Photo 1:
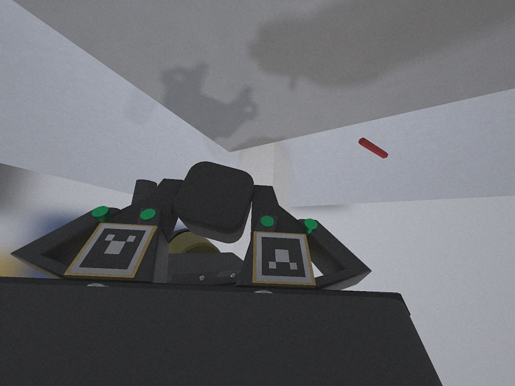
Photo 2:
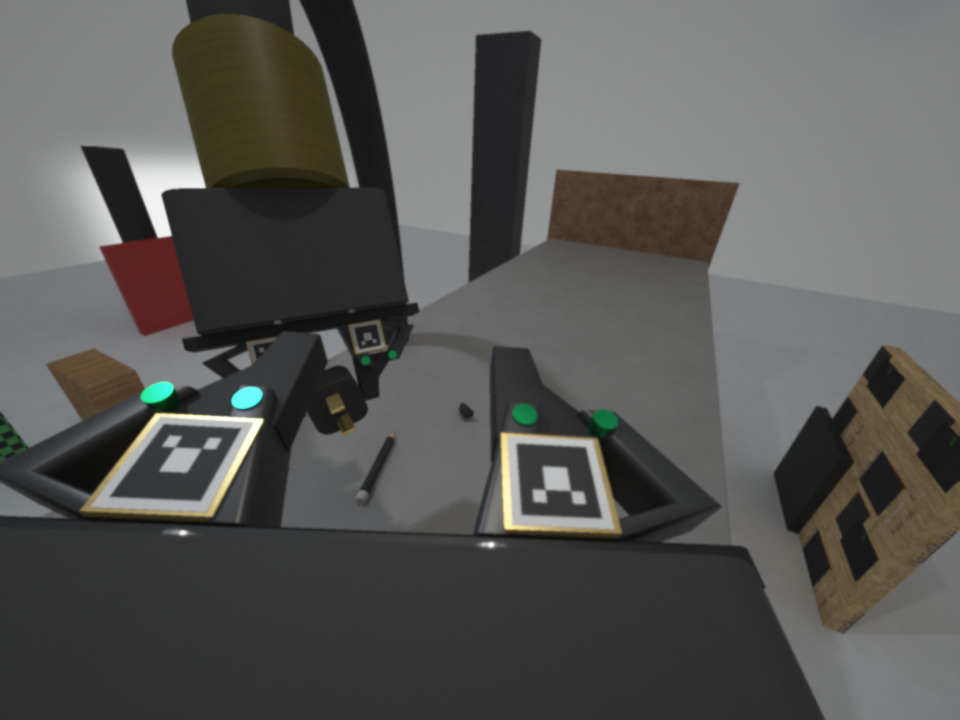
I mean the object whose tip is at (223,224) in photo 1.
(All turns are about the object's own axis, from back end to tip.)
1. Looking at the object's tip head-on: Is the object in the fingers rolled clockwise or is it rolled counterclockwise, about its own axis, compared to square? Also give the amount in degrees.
counterclockwise, 13 degrees
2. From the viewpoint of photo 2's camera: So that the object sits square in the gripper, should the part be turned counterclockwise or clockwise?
clockwise
